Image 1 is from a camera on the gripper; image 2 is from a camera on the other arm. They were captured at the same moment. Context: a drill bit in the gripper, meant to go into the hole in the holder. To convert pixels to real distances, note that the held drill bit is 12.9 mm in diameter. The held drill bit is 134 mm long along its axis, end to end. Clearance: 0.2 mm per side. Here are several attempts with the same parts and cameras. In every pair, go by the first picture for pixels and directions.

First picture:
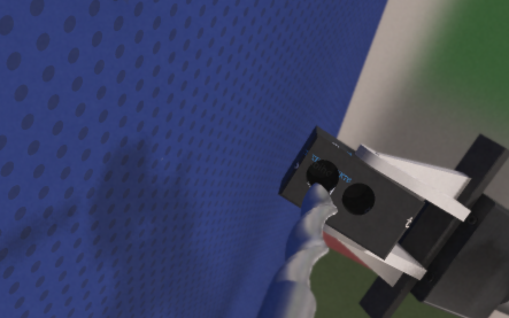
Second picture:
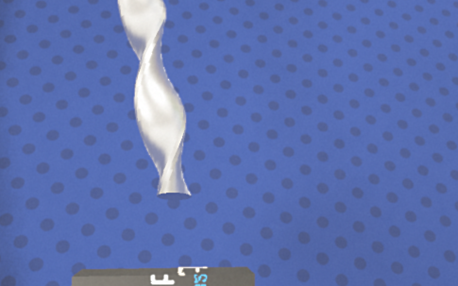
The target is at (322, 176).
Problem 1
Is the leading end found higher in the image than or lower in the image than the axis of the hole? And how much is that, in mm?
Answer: Lower, 5 mm
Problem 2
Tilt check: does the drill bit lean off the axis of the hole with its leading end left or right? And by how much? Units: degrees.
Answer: Right, 7°

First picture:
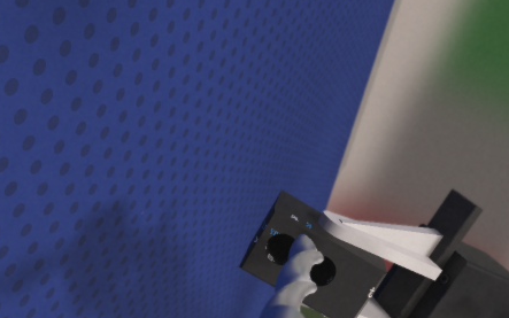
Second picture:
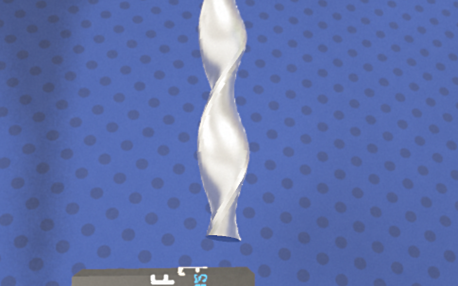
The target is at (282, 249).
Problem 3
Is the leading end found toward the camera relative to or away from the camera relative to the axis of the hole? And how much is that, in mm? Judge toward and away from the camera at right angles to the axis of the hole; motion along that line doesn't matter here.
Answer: Toward, 5 mm
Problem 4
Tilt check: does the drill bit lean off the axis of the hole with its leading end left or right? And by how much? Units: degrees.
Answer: Right, 3°

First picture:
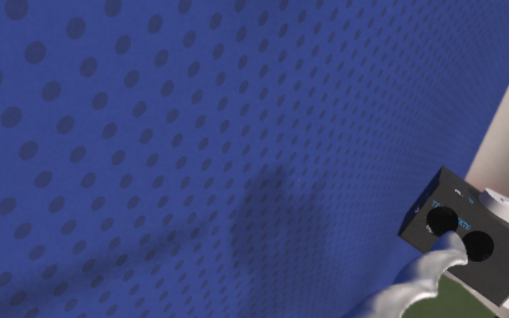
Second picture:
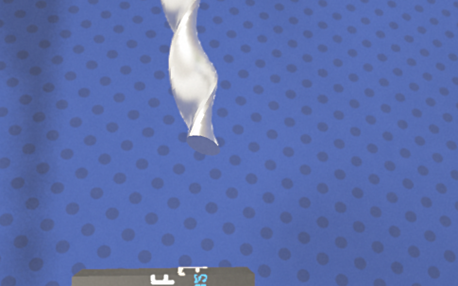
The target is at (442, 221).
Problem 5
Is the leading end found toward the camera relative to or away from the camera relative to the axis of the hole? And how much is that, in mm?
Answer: 0 mm
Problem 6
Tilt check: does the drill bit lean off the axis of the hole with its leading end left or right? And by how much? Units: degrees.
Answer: Right, 15°

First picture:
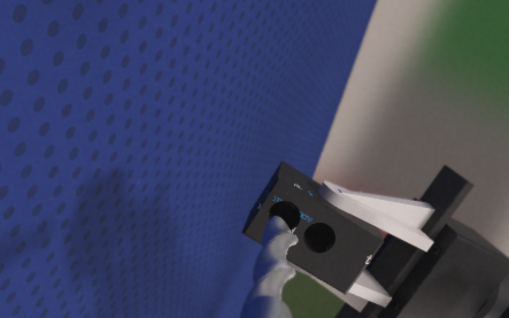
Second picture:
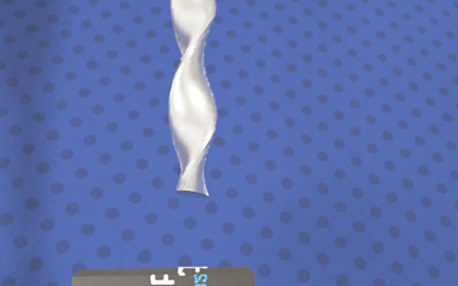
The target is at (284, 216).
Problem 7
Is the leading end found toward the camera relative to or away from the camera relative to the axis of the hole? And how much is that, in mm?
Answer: 0 mm
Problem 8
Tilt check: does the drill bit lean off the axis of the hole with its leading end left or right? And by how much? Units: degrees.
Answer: 0°
